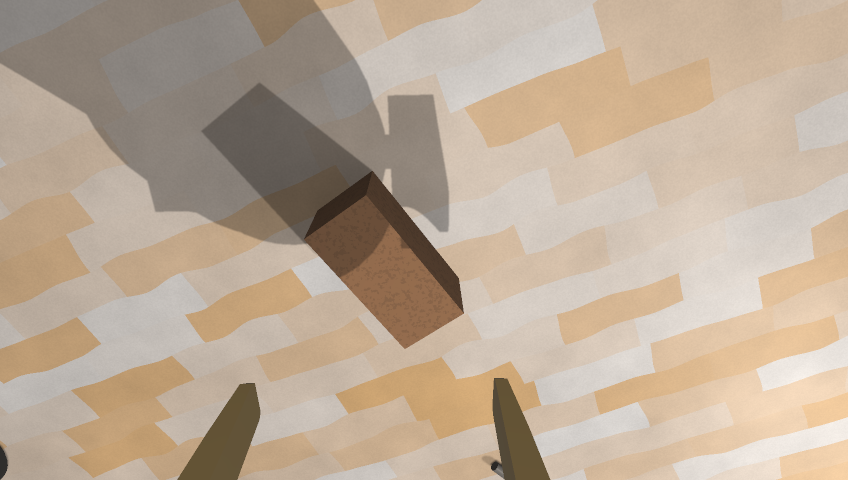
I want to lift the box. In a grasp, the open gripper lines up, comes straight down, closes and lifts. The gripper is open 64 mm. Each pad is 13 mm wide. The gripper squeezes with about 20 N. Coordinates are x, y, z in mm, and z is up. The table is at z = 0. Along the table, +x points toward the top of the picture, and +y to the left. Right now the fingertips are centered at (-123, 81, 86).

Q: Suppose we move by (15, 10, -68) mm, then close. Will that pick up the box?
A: Yes

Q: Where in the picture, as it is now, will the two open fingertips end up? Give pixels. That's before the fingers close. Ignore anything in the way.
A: (277, 240) and (446, 237)
